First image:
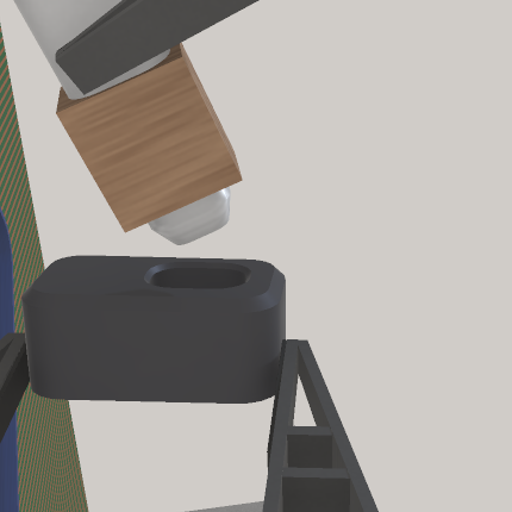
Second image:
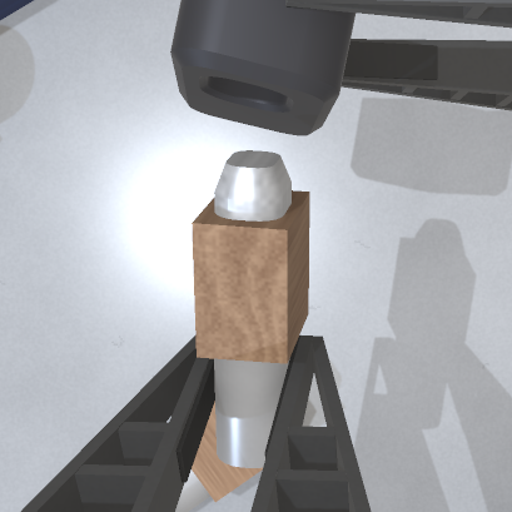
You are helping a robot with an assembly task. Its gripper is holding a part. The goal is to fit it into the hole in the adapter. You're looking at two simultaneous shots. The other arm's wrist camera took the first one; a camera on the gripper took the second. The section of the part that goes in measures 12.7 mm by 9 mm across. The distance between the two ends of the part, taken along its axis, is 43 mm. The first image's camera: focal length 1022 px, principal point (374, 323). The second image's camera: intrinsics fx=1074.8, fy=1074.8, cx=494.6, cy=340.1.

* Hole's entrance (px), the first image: (198, 274)
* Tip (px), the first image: (201, 228)
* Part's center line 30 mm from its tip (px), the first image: (101, 39)
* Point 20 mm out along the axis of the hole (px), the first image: (193, 144)
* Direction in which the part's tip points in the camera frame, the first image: [0.35, 0.78, 0.52]
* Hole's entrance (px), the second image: (246, 95)
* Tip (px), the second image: (253, 159)
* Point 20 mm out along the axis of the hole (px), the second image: (216, 243)
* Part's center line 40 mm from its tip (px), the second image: (256, 426)
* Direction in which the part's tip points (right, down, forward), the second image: [0.08, -0.91, -0.40]
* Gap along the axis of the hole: 8.2 mm
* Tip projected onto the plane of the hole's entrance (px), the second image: (266, 98)
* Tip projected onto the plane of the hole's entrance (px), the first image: (203, 280)

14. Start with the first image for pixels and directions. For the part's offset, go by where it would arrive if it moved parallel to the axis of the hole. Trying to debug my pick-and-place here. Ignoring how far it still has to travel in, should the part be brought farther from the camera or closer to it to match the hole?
Farther

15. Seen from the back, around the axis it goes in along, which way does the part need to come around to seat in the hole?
Clockwise

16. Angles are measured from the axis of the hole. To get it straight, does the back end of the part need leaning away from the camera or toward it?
Away from the camera

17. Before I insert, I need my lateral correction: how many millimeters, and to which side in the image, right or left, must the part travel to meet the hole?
0.7 mm, left

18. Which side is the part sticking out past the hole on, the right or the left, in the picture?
right

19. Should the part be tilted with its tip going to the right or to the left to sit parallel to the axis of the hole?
Left

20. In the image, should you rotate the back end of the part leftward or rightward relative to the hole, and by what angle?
Rightward, 24°

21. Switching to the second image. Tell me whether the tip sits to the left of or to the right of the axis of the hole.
Right
